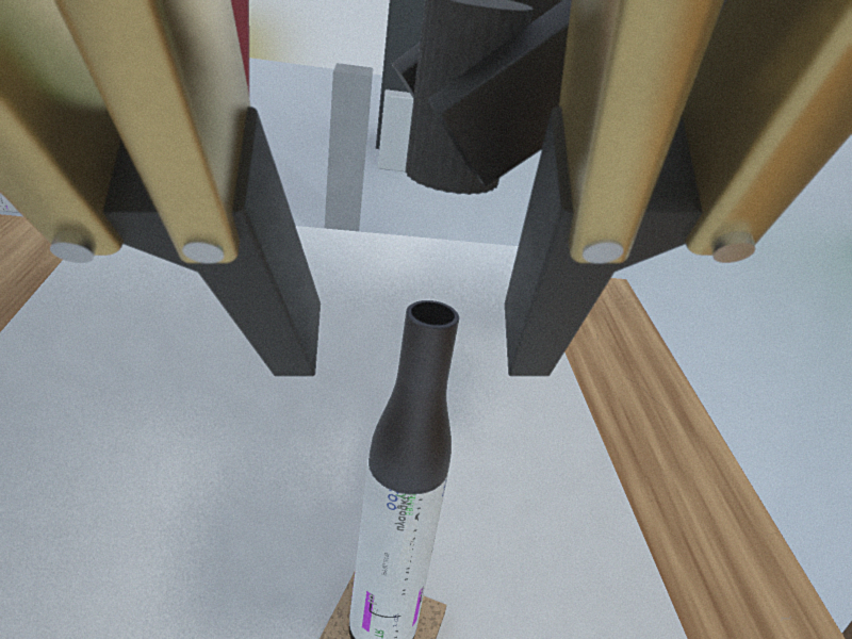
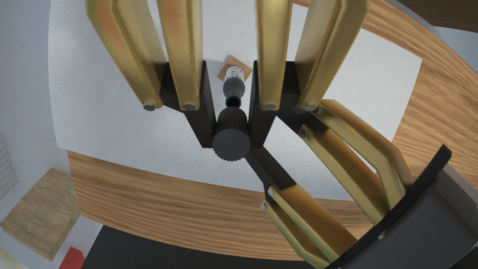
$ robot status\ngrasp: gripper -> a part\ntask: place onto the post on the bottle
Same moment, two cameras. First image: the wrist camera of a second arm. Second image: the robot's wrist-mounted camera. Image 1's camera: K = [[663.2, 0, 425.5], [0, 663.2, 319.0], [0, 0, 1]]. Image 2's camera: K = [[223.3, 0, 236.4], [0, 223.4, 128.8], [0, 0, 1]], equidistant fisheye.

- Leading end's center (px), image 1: (451, 176)
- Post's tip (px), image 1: (432, 313)
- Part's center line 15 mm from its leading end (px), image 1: (464, 96)
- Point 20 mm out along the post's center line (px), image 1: (446, 228)
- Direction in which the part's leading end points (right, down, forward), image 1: [-0.13, 0.85, 0.52]
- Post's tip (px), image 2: (233, 103)
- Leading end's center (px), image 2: (232, 120)
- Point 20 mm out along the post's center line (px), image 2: (232, 113)
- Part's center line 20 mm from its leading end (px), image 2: (231, 135)
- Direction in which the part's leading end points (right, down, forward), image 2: [0.00, -0.43, 0.90]
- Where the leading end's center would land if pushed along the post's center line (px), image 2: (233, 104)
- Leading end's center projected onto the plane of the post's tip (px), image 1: (430, 313)
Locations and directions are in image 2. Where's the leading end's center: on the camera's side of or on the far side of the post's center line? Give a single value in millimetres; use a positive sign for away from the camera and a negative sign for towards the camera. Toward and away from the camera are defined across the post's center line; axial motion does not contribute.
1
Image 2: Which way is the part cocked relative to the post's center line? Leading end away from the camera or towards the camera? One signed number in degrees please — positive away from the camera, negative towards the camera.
0.0
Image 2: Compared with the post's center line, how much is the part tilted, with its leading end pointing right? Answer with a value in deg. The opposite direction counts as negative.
0.1
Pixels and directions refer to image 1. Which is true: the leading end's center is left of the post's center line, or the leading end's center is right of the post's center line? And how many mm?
1 mm left
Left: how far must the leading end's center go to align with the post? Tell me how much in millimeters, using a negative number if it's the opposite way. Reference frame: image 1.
-1
